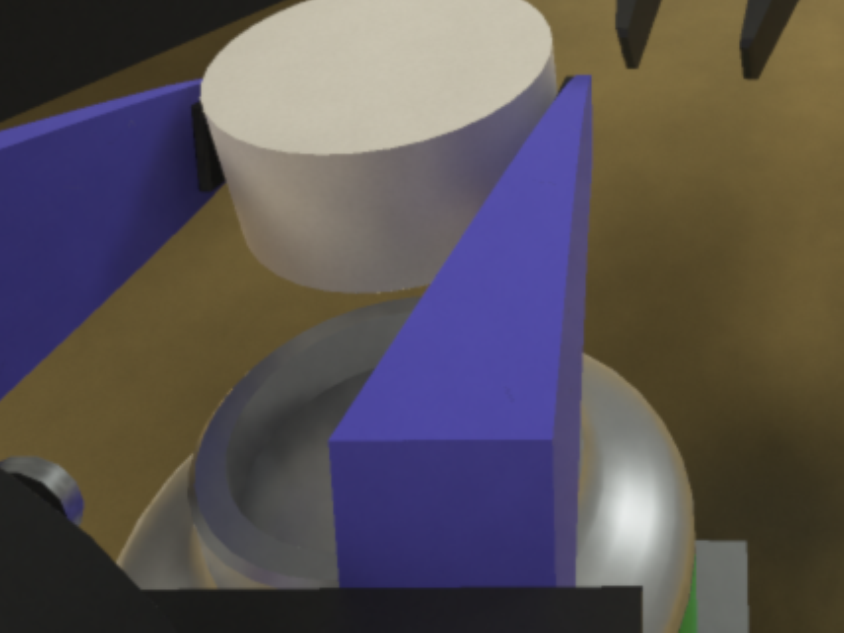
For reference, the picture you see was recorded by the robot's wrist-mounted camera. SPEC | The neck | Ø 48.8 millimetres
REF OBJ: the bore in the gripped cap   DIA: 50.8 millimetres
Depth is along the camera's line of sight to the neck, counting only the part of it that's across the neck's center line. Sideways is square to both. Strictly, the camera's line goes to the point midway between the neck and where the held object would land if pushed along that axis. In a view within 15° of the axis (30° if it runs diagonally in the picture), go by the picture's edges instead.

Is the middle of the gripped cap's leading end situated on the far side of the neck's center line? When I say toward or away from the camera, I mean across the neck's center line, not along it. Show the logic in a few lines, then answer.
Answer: Leading end at (409,182), neck at (391,414)
Gap along the axis ≈ 4.0 mm
Pushed straight on, it lands at (412,201)
Its miss has a component of 198.1 px away from the camera
Scale that way ≈ 4.04 px/mm
Offset = 198.1 / 4.04 = 49.0 mm
Answer: yes
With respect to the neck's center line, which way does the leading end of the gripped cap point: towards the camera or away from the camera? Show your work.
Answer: If it were straight, the gripped cap would be seen about 58° from end-on
It's seen about 54° from end-on
Its top leans 58 - 54 = 4° towards the camera, so its leading end points away from the camera
Answer: away
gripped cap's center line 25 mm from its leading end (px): (384,59)
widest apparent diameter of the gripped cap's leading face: 328 px
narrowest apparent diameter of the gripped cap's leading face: 185 px
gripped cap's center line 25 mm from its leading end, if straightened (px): (388,53)
